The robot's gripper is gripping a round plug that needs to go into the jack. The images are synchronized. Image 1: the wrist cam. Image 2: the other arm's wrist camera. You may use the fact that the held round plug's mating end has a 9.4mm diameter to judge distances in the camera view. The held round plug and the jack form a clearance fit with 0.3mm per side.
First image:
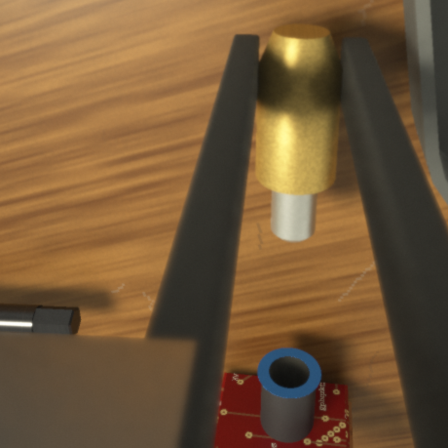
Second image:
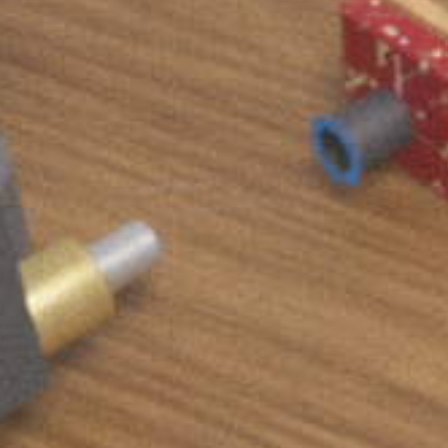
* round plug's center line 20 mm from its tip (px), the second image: (57, 295)
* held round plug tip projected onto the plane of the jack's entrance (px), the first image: (285, 389)
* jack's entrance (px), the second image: (334, 151)
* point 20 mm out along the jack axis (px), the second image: (254, 199)
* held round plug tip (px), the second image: (153, 238)
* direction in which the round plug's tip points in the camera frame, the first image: [-0.02, 0.94, 0.33]
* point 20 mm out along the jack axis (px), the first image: (292, 304)
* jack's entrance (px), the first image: (289, 371)

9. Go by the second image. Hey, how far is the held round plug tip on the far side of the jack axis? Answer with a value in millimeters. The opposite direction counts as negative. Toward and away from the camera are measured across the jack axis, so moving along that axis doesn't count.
-4

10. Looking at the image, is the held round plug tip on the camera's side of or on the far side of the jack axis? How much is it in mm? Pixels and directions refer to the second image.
camera's side, 4 mm
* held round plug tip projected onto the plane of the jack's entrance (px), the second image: (334, 131)

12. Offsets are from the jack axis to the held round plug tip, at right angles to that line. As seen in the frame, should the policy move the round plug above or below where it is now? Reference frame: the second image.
Below

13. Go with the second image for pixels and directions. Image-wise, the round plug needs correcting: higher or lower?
Lower
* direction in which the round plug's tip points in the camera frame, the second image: [0.71, -0.43, 0.56]
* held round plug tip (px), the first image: (292, 233)
